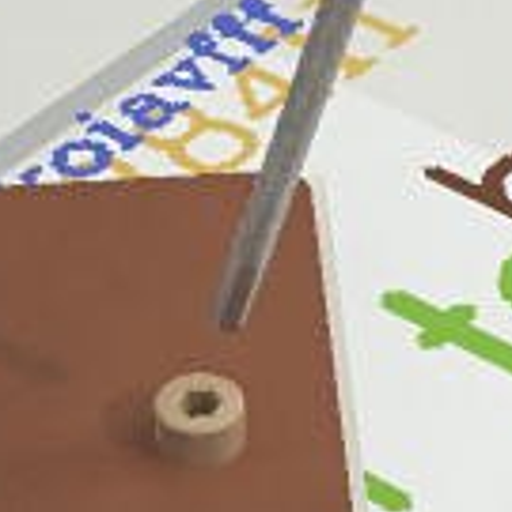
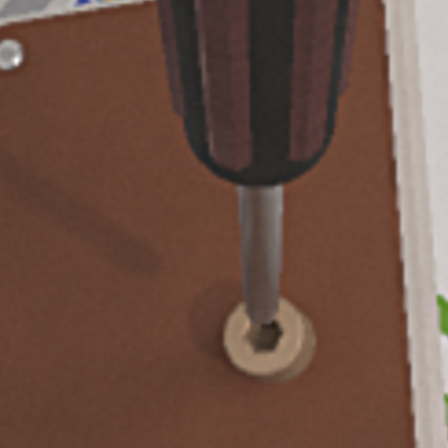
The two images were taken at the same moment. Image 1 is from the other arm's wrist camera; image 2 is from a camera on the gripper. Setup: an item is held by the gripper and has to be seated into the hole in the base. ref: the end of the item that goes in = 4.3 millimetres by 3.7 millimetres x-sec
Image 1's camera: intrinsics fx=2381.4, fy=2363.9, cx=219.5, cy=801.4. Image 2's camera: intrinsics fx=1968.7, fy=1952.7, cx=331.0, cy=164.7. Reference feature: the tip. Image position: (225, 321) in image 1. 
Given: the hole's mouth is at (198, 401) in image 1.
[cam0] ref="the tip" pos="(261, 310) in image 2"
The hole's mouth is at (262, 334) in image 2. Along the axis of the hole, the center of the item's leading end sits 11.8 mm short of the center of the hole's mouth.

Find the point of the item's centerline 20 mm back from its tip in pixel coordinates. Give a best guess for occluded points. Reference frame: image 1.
(274, 187)
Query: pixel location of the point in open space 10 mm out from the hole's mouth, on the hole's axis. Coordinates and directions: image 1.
(195, 336)
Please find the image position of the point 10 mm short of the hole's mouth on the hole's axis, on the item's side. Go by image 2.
(238, 317)
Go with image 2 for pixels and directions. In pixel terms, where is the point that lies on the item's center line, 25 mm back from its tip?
(260, 264)
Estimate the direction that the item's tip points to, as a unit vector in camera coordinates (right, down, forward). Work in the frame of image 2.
[-0.03, 0.28, 0.96]
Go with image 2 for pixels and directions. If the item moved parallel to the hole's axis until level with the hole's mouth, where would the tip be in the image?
(288, 330)
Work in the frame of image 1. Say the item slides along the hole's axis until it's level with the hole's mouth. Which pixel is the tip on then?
(228, 398)
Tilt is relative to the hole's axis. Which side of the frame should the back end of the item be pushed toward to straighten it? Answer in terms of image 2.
Left
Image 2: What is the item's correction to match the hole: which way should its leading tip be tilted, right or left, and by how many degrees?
Right, 17.1 degrees
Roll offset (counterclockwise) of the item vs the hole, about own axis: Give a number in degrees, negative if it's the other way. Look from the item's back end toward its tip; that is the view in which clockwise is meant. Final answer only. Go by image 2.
-2.4
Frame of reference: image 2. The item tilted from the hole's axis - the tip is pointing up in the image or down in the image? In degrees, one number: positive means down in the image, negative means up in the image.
-1.0
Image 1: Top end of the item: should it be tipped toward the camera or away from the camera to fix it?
away
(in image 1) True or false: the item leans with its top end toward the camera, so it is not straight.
True
